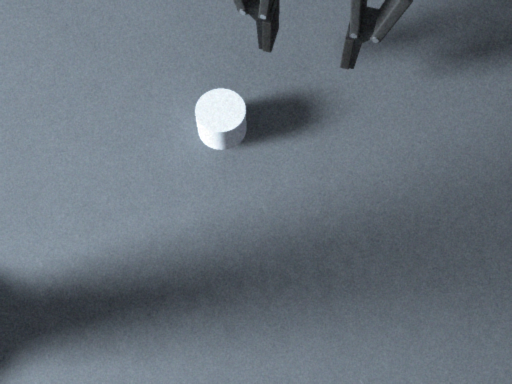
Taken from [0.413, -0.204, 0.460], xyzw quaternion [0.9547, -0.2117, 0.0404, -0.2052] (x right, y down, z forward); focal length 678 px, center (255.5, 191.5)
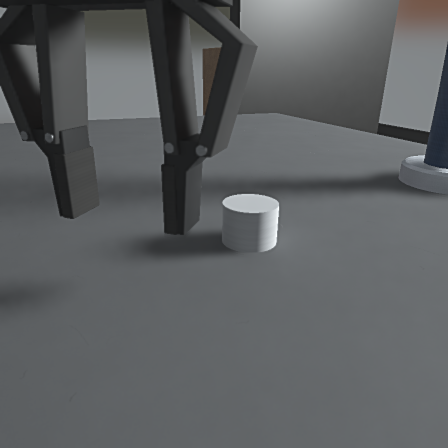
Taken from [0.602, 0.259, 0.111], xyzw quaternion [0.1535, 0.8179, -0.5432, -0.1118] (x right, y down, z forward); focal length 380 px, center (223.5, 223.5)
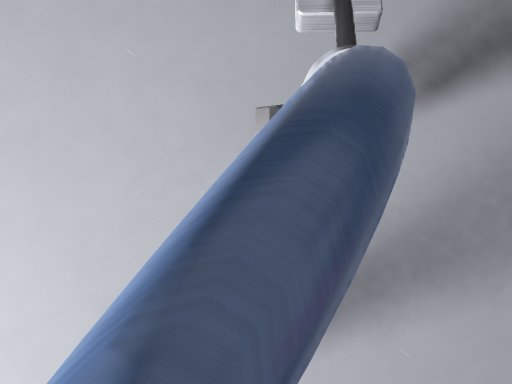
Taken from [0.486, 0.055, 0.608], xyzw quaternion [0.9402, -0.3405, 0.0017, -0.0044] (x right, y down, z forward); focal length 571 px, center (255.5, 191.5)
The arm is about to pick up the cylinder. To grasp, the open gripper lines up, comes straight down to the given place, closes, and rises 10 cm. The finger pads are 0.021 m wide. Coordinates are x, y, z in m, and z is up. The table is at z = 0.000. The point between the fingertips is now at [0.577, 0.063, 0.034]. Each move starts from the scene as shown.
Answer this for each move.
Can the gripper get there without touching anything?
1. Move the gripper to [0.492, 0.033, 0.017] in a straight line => No
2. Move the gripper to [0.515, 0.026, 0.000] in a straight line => No
